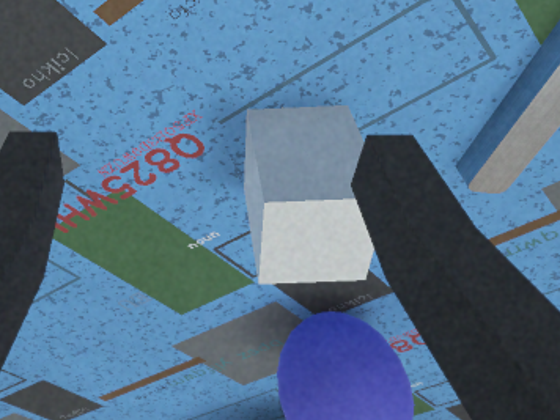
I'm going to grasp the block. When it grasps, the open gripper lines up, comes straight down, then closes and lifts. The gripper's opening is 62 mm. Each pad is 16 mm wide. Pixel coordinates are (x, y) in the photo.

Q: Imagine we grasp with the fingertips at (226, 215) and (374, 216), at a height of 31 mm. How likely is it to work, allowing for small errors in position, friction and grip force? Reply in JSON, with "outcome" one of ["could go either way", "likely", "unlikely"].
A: {"outcome": "likely"}
